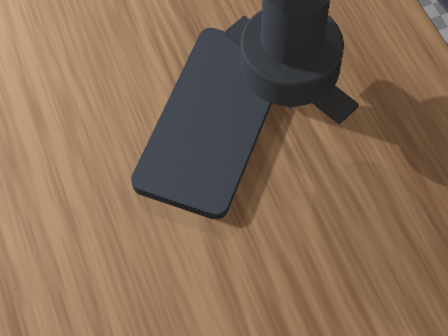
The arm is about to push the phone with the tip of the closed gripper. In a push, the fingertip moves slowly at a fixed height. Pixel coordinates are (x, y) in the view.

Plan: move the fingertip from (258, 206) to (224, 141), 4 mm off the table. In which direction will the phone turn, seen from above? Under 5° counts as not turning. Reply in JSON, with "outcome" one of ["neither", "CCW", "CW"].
{"outcome": "CW"}
